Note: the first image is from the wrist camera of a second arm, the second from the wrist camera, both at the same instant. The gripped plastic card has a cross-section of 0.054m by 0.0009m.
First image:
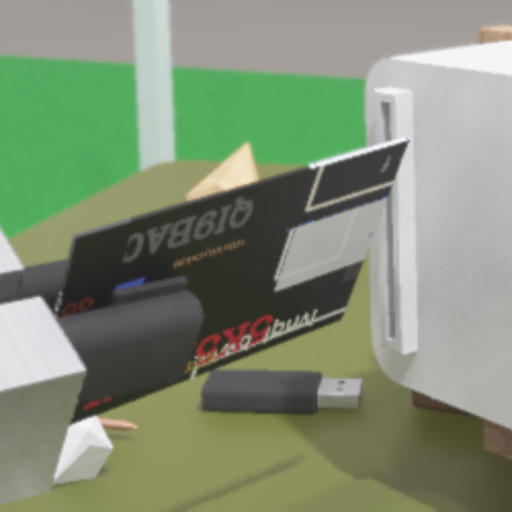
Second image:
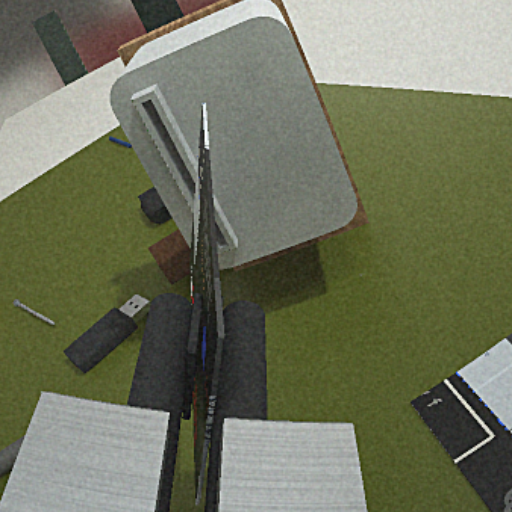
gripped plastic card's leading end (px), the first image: (373, 231)
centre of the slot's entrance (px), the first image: (388, 222)
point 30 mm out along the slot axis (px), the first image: (284, 246)
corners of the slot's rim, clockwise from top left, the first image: (380, 101), (389, 102), (395, 342), (386, 338)
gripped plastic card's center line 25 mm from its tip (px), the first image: (290, 260)
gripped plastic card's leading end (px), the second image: (197, 186)
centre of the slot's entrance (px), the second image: (187, 179)
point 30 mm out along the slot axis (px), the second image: (177, 232)
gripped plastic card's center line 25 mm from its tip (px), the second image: (198, 235)
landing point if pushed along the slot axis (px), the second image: (198, 174)
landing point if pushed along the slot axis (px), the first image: (399, 225)
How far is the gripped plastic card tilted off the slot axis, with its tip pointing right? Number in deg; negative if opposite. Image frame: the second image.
-4.7
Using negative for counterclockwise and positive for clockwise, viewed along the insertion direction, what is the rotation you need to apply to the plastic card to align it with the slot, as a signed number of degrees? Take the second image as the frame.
-29.4°
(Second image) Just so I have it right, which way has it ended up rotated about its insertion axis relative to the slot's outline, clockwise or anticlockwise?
Clockwise
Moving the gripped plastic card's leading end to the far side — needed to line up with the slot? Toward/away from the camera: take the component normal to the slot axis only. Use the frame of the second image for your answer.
yes
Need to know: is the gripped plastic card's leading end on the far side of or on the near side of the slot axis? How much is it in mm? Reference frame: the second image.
near side, 2 mm
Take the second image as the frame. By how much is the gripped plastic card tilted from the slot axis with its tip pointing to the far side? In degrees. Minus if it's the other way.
-0.9
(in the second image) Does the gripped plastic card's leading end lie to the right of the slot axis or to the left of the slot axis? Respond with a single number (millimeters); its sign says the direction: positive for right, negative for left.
3
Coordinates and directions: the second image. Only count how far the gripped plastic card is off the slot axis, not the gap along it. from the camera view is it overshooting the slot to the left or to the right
to the right
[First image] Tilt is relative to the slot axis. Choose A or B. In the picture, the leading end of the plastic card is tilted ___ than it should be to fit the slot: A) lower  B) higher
B
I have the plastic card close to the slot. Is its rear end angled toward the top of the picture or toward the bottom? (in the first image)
Bottom
